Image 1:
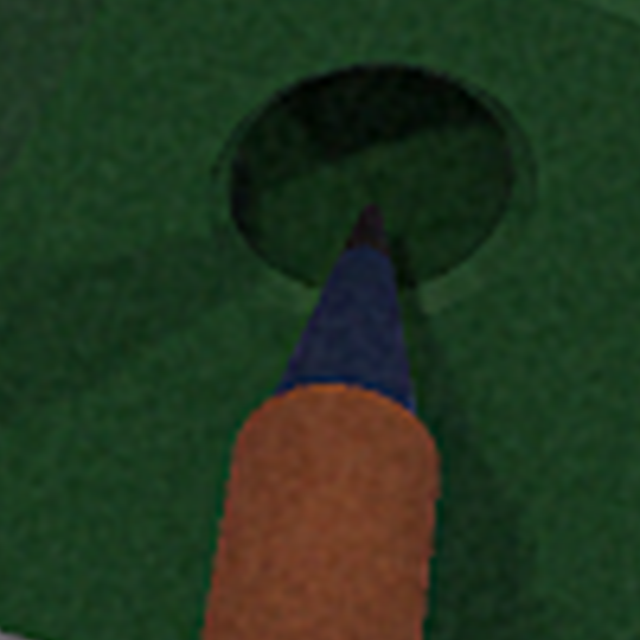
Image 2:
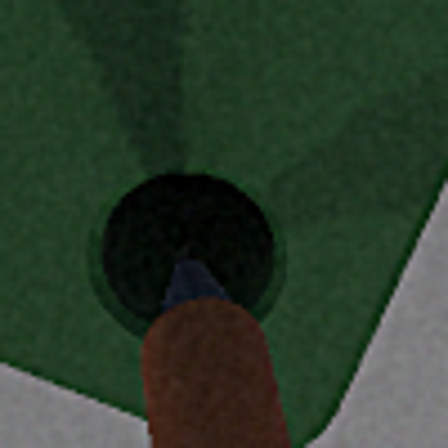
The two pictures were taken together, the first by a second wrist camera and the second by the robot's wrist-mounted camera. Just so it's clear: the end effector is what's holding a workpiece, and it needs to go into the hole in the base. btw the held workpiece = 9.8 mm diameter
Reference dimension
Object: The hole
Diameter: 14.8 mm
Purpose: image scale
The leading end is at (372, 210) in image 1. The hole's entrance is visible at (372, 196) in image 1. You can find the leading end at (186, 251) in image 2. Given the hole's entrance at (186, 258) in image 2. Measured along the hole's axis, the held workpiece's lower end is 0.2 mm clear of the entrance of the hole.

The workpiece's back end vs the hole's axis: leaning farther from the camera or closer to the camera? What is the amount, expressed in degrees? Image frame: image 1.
2 degrees closer

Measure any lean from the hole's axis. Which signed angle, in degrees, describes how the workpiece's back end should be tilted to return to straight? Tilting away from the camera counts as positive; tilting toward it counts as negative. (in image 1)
+2°

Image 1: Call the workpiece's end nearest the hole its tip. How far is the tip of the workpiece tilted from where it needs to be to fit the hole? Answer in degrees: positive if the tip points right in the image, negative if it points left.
+9°

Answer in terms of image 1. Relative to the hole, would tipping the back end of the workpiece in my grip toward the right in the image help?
Yes
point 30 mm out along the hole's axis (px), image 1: (420, 598)
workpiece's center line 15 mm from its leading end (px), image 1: (346, 396)
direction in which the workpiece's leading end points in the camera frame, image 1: [0.17, -0.66, 0.73]
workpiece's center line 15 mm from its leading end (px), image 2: (199, 328)
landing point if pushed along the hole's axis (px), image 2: (186, 250)
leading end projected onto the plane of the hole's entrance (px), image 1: (371, 208)
